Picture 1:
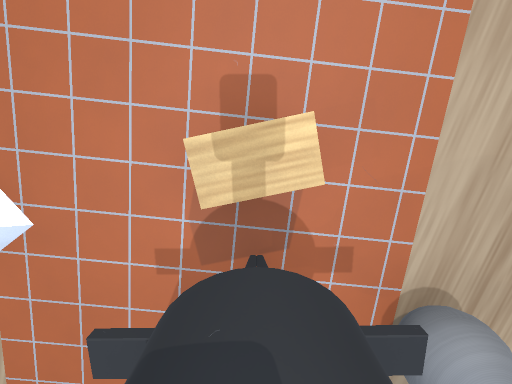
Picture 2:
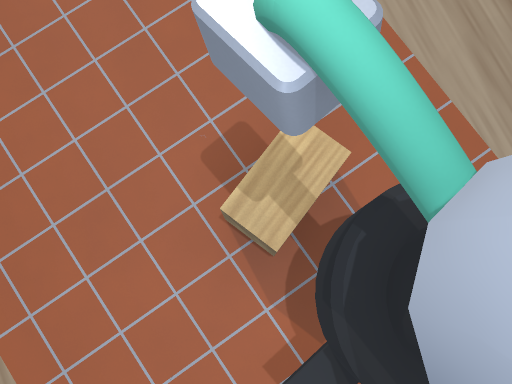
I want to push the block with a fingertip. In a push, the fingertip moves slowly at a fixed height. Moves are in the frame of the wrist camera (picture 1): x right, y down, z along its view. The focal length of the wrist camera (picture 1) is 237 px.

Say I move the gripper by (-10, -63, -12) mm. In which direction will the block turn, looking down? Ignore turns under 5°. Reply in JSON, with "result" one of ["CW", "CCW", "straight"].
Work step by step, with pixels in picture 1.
The push goes from (256, 264) to (239, 169).
In picture 1, it goes mostly up.
The center of mass is at (255, 159).
The push's line passes left of the center of mass.
Pushing up, left of the center of mass, turns it clockwise.
Answer: {"result": "CW"}

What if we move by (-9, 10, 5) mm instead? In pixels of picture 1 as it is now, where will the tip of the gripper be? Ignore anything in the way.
(242, 277)

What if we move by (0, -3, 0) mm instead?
(256, 259)
